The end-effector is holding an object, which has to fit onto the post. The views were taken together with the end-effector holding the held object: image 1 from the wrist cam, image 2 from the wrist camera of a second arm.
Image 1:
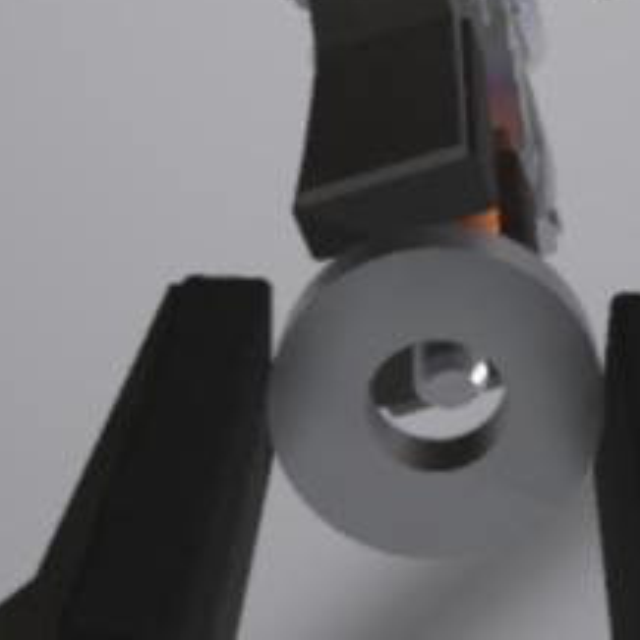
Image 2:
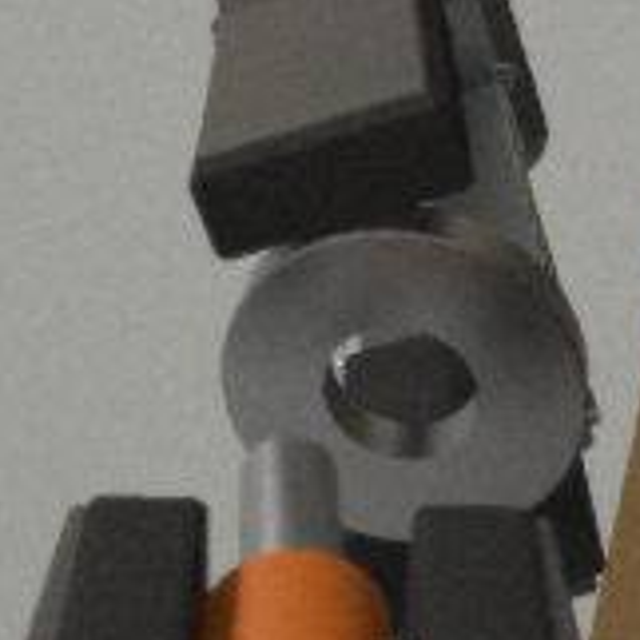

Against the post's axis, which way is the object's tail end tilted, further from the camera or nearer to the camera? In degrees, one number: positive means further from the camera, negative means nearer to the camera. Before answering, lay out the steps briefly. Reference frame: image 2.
Leading end at (400, 394)
10 mm back along its center line: (412, 331)
If it were straight, that would be at (391, 332)
The difference has a component of 0.1 px nearer to the camera
At about 8.25 px/mm, that's 0.1 / 8.25 = 0.0 mm
Its tail end leans asin(0.0 / 10) = 0° that way
=> 0
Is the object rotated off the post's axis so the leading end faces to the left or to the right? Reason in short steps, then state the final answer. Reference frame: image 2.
Leading end at (400, 394)
10 mm back along its center line: (412, 331)
If it were straight, that would be at (391, 332)
The difference has a component of 21.2 px to the right
At about 9.67 px/mm, that's 21.2 / 9.67 = 2.2 mm
Its tail end leans asin(2.2 / 10) = 13° that way, so its leading end points to the left
=> Left
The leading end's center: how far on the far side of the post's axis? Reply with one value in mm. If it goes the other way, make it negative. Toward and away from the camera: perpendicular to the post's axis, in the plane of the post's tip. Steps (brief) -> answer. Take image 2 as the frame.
Image 2: leading end at (400, 394), post at (287, 466)
Image 1: leading end at (437, 375), post at (451, 390)
Let g be the gap along the axis, d the offset away from image 2's camera, and s the offset to the right in image 2
s ≈ 11.2 mm
In image 2 it looks 5.9 mm out along the axis: 0.64 g - 0.77 d + 0.04 s = 5.9
In image 1 it looks -1.5 mm out along the axis: 0.74 g + 0.11 d - 0.66 s = -1.5
Solving: g = 8.0 mm, d = -0.4 mm
=> -0.4
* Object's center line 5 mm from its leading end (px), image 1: (436, 405)
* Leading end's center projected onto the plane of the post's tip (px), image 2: (408, 449)
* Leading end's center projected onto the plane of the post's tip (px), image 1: (436, 319)
